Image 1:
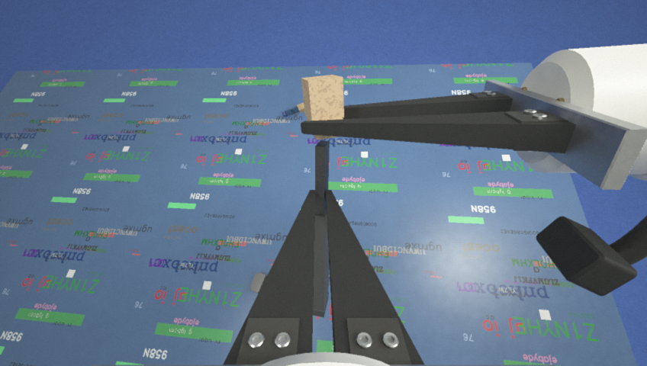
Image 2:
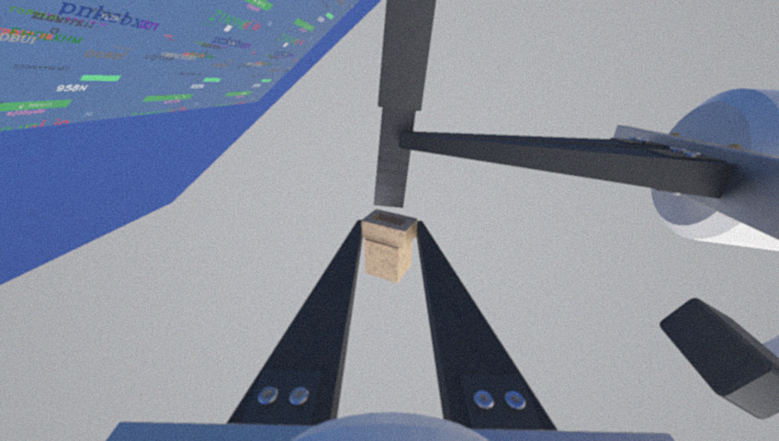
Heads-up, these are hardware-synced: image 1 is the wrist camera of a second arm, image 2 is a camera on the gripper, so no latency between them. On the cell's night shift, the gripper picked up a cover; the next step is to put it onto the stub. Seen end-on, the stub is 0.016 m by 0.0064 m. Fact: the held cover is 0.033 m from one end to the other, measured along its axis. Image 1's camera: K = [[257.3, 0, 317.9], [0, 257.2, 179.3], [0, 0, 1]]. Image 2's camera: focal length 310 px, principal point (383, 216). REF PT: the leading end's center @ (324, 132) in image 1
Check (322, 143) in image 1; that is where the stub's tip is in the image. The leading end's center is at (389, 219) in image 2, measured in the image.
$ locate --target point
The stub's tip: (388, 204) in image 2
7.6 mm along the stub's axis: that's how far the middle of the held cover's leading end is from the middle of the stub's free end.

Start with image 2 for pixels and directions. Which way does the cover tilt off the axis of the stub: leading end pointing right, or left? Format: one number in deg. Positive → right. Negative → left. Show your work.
Leading end at (389, 219)
30 mm back along its center line: (388, 264)
If it were straight, that would be at (384, 266)
The difference has a component of 4.4 px right
At about 1.72 px/mm, that's 4.4 / 1.72 = 2.6 mm
Its tail end leans asin(2.6 / 30) = 5° that way, so its leading end points left
Answer: -5
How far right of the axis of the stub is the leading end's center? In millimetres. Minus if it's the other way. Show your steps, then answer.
Leading end at (389, 219), stub at (388, 204)
Gap along the axis ≈ 7.6 mm
Pushed straight on, it lands at (391, 205)
Its miss has a component of 2.8 px right
Scale that way ≈ 1.87 px/mm
Offset = 2.8 / 1.87 = 1.5 mm
Answer: 1.5
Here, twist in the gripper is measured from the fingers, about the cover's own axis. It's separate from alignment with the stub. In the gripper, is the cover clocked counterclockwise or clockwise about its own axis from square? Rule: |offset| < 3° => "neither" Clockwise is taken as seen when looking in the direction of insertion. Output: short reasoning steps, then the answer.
Across its leading end, its midline runs from (368, 214) to (412, 224)
Square in the fingers, that would run from (365, 218) to (414, 219)
So it's rolled about 27° counterclockwise
Answer: Counterclockwise
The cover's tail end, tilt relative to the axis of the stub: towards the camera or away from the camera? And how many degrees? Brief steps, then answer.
Leading end at (389, 219)
30 mm back along its center line: (388, 264)
If it were straight, that would be at (384, 266)
The difference has a component of 2.0 px away from the camera
At about 0.91 px/mm, that's 2.0 / 0.91 = 2.2 mm
Its tail end leans asin(2.2 / 30) = 4° that way, so its leading end points towards the camera
Answer: 4° away
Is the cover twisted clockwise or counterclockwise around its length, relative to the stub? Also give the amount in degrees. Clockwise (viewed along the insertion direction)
27° counterclockwise
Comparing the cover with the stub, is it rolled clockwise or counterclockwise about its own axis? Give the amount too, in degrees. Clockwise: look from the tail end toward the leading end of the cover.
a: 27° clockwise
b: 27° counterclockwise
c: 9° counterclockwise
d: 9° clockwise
b
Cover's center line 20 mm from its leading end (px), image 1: (322, 100)
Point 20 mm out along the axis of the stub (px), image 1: (323, 112)
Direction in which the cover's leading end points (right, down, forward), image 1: [0.08, 0.89, 0.45]
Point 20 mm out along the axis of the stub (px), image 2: (384, 237)
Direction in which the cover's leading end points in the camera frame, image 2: [0.01, -0.89, -0.45]
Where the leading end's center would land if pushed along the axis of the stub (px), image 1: (324, 144)
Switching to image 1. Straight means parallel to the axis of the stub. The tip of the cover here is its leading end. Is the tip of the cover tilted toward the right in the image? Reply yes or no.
yes
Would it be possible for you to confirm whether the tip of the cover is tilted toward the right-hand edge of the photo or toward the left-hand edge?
It is tilted toward the right-hand edge.
